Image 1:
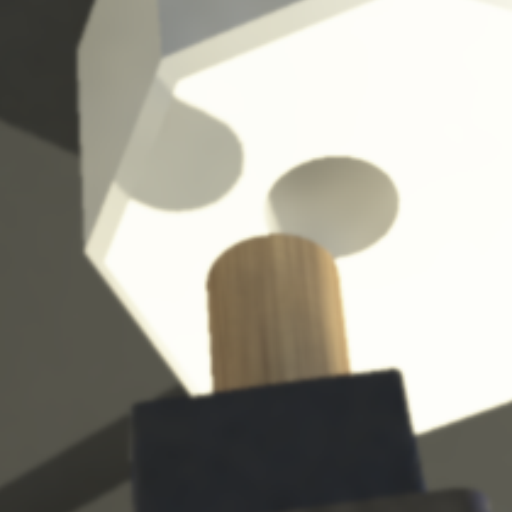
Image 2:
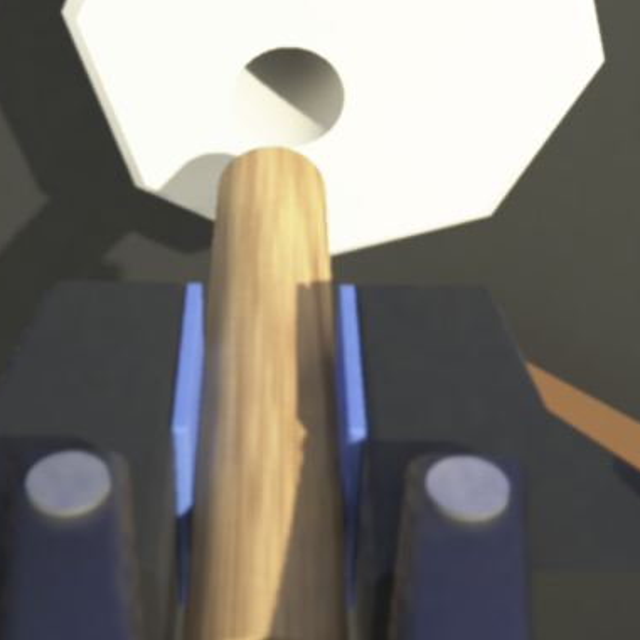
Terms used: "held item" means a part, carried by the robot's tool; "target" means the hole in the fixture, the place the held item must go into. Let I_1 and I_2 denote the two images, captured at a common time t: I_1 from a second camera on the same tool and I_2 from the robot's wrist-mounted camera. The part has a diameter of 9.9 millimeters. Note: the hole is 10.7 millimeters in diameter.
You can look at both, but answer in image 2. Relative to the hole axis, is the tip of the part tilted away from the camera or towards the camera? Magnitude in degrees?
towards, 1°

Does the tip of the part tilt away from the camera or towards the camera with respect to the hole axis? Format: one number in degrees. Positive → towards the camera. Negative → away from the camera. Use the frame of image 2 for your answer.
1

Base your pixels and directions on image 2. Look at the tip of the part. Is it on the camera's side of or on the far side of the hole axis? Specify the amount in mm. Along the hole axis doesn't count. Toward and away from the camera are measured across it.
far side, 5.1 mm

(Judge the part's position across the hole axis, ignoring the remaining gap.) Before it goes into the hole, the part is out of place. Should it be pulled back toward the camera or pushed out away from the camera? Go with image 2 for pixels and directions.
Pulled back

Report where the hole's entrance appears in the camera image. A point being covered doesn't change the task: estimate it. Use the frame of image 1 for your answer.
(331, 208)

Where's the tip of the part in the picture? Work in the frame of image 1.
(273, 283)

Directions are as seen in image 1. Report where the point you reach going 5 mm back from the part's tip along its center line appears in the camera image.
(277, 332)

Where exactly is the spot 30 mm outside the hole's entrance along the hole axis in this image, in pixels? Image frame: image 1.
(379, 508)

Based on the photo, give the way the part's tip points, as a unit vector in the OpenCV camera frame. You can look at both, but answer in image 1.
[-0.10, -0.78, 0.62]

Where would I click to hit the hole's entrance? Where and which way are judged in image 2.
(288, 98)

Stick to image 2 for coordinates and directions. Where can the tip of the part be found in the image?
(271, 192)

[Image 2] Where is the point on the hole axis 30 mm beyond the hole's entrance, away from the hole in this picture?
(290, 280)

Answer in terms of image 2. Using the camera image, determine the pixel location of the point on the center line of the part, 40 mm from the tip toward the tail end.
(267, 520)

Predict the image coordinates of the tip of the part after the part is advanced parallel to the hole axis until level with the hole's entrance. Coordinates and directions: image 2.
(272, 145)

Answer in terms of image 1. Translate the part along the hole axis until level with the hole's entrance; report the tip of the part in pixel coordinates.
(263, 203)
